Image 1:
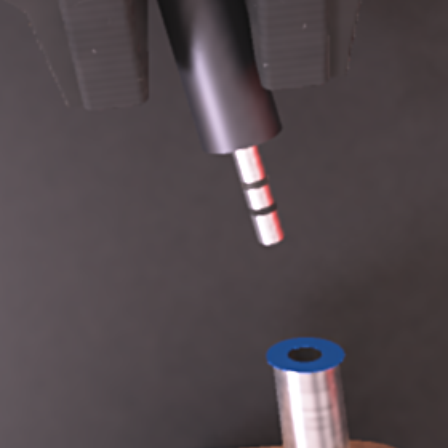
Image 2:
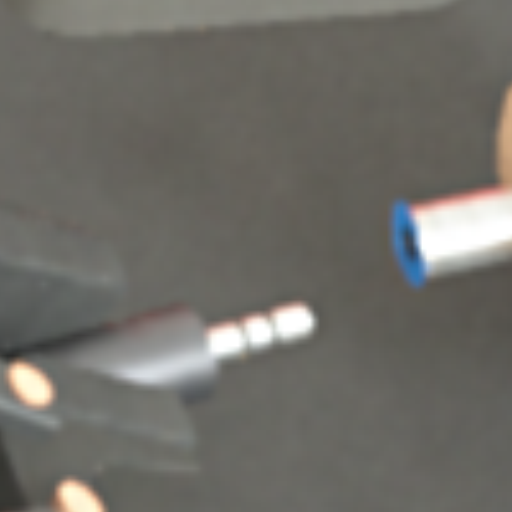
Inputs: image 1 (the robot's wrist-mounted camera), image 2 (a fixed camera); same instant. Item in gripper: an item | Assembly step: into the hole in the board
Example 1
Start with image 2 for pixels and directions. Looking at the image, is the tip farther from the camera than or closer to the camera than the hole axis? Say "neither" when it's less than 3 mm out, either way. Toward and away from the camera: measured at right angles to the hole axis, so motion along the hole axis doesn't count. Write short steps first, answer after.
Image 2: tip at (305, 319), hole at (409, 244)
Image 1: tip at (273, 241), hole at (304, 354)
Let g be the gap along the axis, d the offset away from image 2's camera, and s the offset downward in image 2
s ≈ 5.3 mm
In image 2 it looks 12.1 mm out along the axis: 0.95 g + 0.31 d = 12.1
In image 1 it looks -2.1 mm across the axis (right is positive): 0.52 d - 0.85 s = -2.1
Solving: g = 11.2 mm, d = 4.6 mm
Answer: farther
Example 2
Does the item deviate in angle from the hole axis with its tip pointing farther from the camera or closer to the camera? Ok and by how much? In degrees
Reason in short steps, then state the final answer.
If it were straight, the item would be seen about 73° from end-on
It's seen about 61° from end-on
Its rear end leans 73 - 61 = 12° closer to the camera, so its tip points farther from the camera
Answer: 12° farther
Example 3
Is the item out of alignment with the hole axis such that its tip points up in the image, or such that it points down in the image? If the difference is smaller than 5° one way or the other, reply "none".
none
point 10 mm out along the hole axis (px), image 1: (293, 267)
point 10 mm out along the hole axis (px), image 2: (318, 264)
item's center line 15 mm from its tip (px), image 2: (181, 355)
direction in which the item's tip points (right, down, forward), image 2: [0.92, -0.24, 0.32]
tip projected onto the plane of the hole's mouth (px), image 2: (407, 297)
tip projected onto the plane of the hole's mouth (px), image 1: (284, 330)
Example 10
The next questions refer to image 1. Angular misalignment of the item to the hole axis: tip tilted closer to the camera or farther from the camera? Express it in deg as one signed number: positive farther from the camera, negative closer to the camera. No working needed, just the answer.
9
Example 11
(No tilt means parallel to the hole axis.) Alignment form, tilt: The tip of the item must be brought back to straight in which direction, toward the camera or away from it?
The tip must be brought back 9° toward the camera.
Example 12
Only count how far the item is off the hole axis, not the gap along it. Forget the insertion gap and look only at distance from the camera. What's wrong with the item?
Too far from the camera.
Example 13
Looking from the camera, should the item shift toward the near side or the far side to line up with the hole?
Near side
